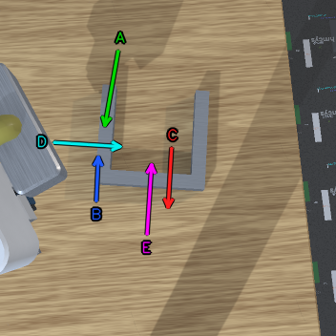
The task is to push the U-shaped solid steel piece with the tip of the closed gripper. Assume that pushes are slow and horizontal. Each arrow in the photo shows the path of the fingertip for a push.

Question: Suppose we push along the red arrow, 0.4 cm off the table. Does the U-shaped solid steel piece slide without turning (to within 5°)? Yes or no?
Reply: No

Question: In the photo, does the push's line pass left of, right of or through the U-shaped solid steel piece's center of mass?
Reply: Right of it

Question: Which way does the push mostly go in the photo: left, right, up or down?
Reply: down

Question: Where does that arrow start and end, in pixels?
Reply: From (171, 148) to (168, 207)
